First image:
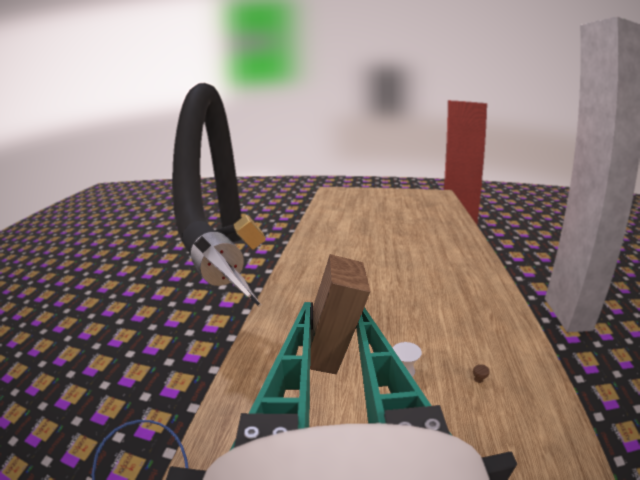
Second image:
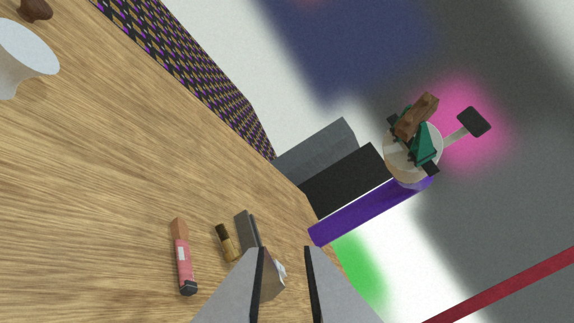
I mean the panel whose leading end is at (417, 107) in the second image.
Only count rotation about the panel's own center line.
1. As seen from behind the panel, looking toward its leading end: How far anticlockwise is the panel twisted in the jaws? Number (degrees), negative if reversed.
-17

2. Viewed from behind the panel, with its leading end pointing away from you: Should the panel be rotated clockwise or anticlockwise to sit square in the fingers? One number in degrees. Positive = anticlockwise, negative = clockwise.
17

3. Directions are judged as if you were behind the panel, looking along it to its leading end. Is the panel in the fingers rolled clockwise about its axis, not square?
yes
